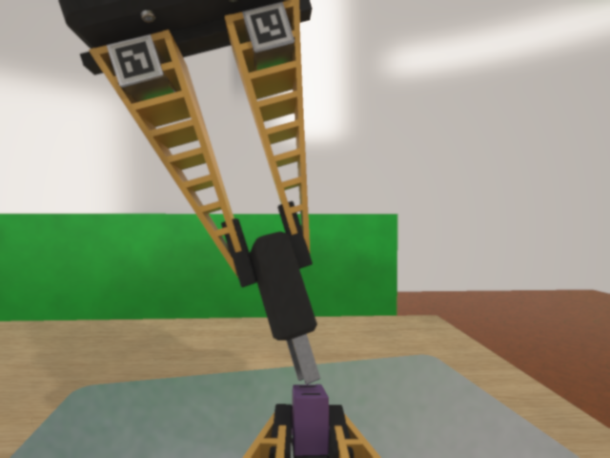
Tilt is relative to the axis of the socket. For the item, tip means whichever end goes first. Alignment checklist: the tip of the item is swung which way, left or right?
right

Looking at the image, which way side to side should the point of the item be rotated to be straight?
Left
